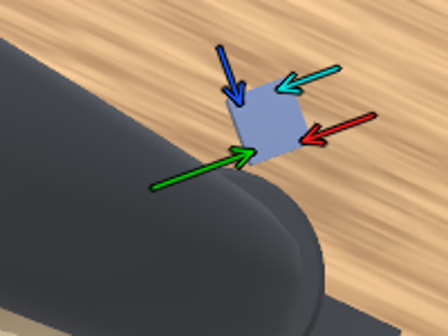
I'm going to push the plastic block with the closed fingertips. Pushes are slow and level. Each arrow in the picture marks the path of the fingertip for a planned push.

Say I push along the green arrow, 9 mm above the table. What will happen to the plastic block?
It slides, and turns counterclockwise by about 45° (seen from above).
